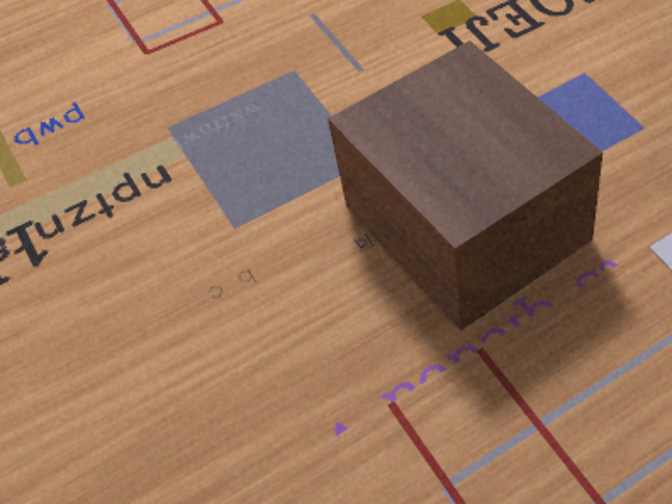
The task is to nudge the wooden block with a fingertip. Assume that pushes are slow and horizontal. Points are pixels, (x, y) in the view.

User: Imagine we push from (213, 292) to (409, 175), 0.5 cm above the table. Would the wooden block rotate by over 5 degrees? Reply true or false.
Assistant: true
